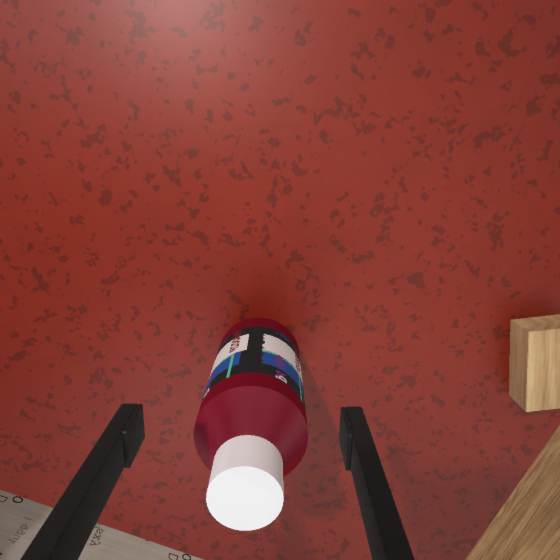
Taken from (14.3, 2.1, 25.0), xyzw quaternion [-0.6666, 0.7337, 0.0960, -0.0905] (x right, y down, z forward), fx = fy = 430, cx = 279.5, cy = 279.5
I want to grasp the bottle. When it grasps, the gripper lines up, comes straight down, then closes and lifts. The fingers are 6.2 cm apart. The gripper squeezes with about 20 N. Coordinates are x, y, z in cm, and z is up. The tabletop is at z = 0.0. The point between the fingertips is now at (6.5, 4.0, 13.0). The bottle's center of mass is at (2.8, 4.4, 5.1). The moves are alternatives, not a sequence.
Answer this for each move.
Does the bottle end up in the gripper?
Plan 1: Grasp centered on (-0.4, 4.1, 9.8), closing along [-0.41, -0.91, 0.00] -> No.
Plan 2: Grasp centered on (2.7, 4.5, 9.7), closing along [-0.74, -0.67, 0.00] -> Yes.
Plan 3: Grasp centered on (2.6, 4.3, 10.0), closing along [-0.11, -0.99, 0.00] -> Yes.
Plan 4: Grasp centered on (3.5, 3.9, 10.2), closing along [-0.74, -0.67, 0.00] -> Yes.
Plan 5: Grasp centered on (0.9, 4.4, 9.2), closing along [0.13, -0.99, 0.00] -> No.
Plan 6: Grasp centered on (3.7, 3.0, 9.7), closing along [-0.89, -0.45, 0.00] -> No.
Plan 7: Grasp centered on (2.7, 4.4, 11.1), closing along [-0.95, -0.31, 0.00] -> Yes.
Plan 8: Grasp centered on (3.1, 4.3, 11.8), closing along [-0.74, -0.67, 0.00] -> Yes.
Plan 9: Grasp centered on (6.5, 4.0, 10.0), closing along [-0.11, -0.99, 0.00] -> No.
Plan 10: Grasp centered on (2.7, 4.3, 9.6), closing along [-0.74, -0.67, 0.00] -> Yes.
